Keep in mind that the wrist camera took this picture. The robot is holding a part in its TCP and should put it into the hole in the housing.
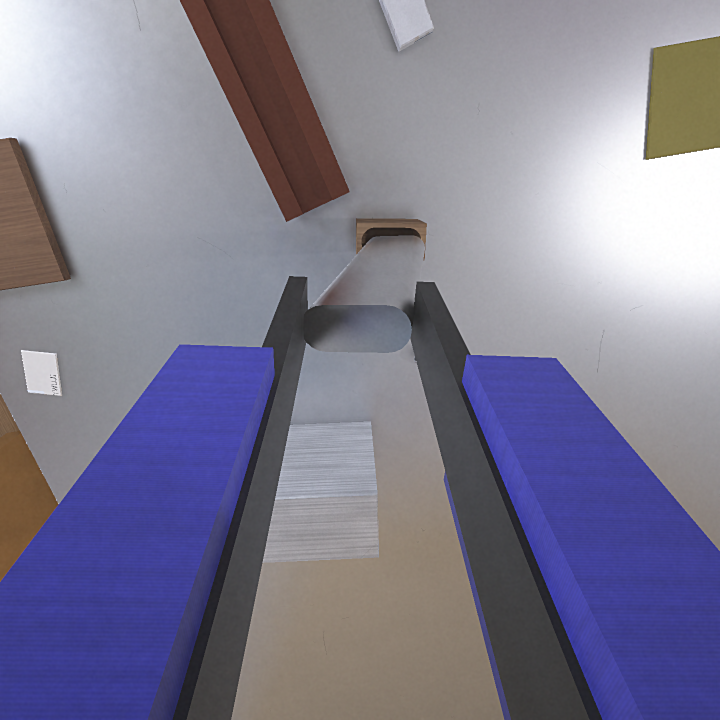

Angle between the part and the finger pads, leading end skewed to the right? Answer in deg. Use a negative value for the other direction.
10
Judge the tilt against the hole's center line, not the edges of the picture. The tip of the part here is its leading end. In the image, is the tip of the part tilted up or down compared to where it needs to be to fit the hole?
up
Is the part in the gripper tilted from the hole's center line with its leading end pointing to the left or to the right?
Right
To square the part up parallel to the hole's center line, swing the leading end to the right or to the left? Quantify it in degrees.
11° left
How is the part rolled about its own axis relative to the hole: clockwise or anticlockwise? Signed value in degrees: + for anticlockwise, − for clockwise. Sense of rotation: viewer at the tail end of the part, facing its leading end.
3
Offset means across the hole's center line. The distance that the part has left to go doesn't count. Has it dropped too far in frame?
Yes
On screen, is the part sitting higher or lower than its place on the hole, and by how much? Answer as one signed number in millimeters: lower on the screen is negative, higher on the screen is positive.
-3.1 mm
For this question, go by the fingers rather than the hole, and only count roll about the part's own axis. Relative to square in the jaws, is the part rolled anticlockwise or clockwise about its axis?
Anticlockwise
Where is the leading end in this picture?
(395, 249)
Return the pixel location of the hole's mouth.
(391, 241)
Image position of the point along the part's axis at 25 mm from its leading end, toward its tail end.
(389, 259)
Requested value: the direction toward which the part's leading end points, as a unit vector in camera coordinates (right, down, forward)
[0.16, -0.40, 0.90]
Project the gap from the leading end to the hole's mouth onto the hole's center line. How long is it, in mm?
Can't tell exactly when looking along the axis: about 0 to 17 mm. A side view would settle it.
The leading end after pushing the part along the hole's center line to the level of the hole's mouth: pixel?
(394, 248)
